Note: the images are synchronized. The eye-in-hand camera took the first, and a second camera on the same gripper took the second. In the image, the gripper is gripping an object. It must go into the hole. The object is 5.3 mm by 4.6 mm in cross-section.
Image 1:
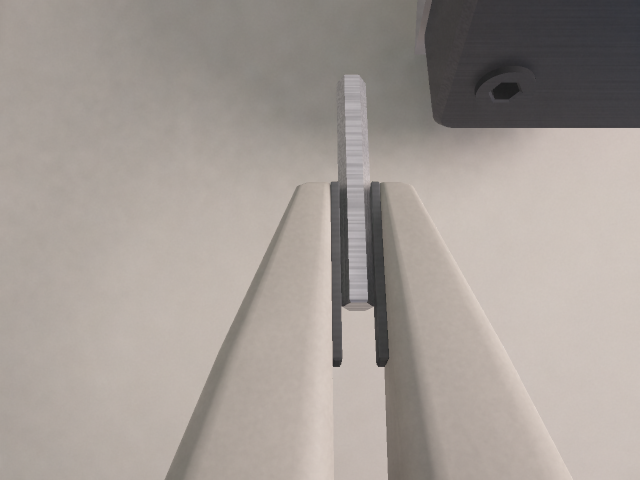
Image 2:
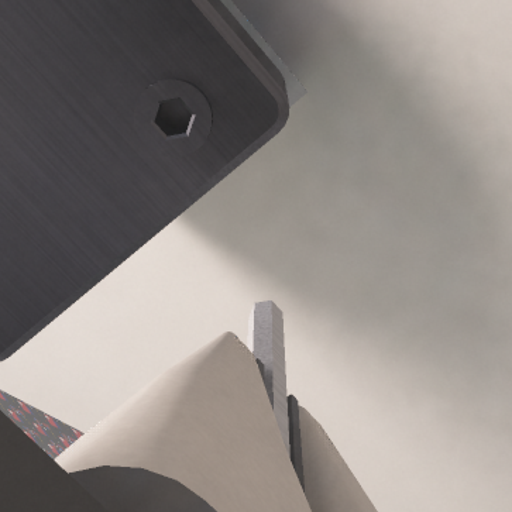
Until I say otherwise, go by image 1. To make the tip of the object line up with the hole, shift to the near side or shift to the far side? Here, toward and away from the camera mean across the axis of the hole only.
Far side

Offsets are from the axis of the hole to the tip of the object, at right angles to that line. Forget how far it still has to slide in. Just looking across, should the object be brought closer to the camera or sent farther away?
farther away

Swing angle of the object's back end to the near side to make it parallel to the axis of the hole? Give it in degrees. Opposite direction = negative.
0.0

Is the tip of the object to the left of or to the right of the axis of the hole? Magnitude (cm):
Left, 2.84 cm

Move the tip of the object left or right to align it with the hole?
Right
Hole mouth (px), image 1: [505, 92]
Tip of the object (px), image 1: [350, 82]
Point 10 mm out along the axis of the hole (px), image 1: [513, 133]
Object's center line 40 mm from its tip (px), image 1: [357, 287]
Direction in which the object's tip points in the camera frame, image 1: [0.00, -0.90, 0.44]
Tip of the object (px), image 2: [265, 314]
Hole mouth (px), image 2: [172, 118]
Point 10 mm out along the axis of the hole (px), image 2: [164, 131]
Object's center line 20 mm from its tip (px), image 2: [265, 378]
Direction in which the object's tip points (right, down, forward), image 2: [-0.01, -0.28, 0.96]
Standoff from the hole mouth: 0.49 cm
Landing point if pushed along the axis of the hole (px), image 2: [265, 301]
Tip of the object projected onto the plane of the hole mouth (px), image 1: [350, 62]
